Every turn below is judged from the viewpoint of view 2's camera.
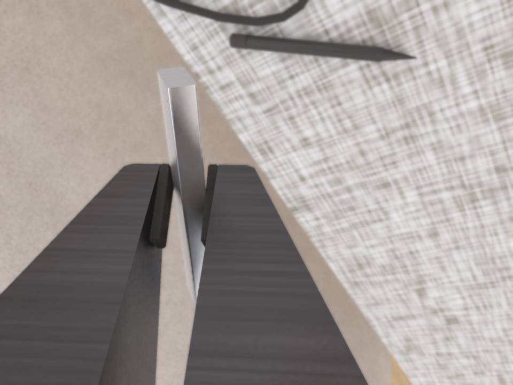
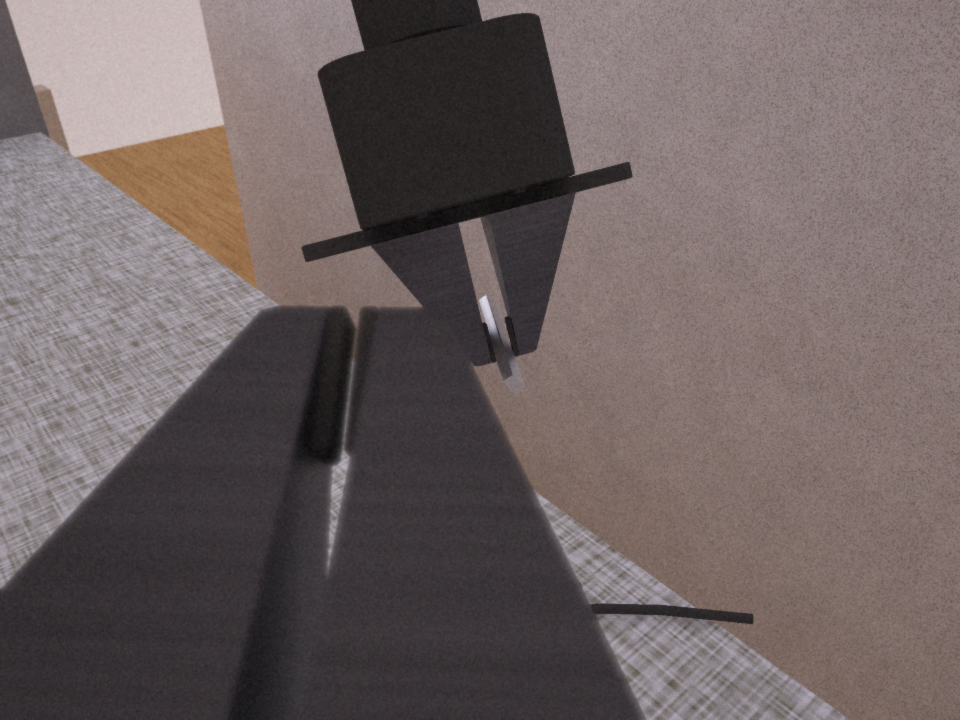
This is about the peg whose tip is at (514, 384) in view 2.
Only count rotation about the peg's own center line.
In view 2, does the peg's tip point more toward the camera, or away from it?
Toward
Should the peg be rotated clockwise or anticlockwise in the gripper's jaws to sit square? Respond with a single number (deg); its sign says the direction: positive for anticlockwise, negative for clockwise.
-25
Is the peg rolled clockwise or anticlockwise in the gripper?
Anticlockwise
